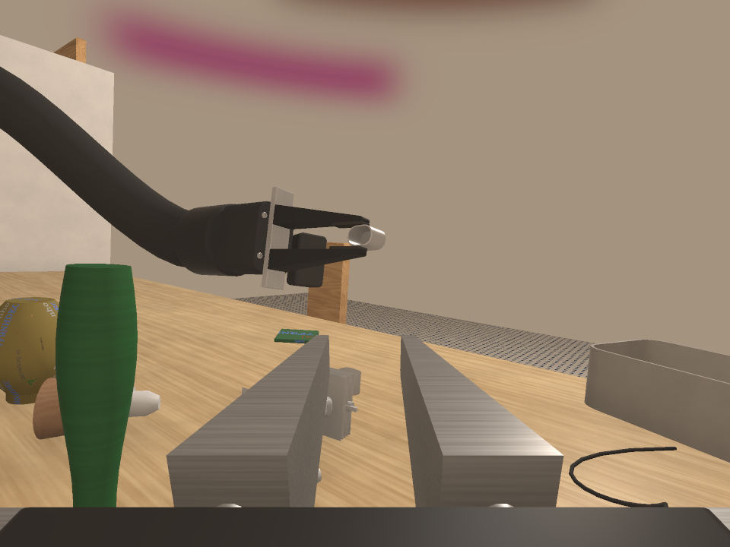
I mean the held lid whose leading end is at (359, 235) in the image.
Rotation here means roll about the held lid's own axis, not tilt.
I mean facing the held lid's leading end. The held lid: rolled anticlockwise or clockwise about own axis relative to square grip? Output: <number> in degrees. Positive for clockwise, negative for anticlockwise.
-4

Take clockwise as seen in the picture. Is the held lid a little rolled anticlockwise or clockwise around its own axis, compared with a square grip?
anticlockwise

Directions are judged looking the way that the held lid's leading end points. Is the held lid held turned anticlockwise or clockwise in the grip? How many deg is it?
clockwise, 4°

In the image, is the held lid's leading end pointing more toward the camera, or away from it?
toward
